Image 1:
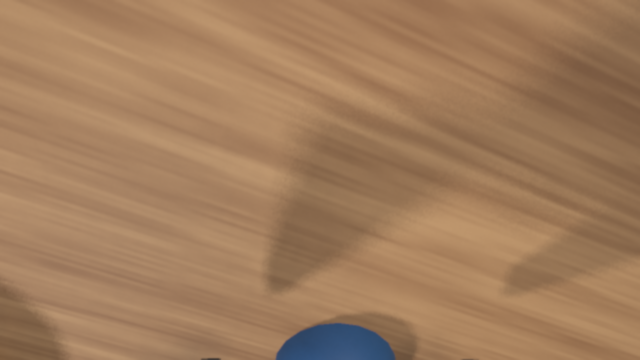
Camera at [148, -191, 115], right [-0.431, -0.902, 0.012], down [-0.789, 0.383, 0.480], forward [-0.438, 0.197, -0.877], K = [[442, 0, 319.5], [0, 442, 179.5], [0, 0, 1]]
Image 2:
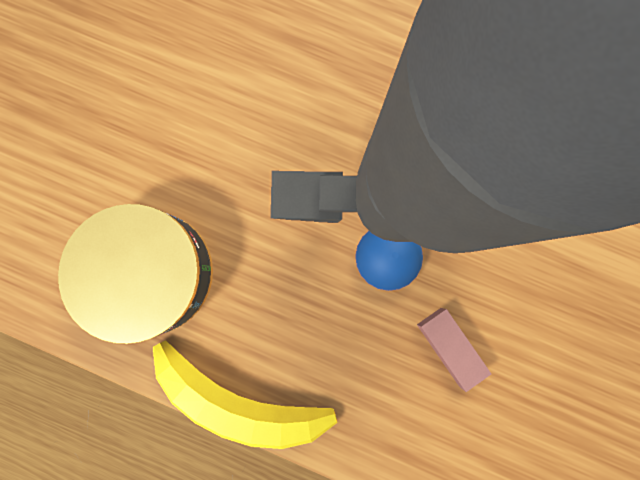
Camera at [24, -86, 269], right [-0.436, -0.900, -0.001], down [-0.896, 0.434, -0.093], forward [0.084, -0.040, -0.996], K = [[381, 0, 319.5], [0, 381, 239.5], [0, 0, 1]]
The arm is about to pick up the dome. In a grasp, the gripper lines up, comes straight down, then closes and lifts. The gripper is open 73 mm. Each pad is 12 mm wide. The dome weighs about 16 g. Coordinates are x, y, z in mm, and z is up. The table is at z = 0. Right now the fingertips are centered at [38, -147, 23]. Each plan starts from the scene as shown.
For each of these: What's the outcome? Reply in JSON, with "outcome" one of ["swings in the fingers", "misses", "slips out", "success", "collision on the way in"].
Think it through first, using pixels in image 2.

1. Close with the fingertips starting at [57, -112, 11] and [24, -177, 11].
Open fingertips: [333, 215] and [440, 216]
Their height above the table: 11 mm
Way in: clear.
Between the pads: nothing. They close 1 mm to the side of it.
Answer: {"outcome": "misses"}

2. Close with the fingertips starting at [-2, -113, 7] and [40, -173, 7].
Open fingertips: [373, 292] and [422, 199]
Their height above the table: 7 mm
Way in: clear.
The fingers overlap it by 16 mm from their tips.
Width at the pads: 43 mm
Once gripped, the pads press on it about 20° from head-on.
Weight: about 16 g
Center of mass: [390, 256], 1 mm horizontally from the middle of where it's gripped
The pads can hold that.
Answer: {"outcome": "success"}
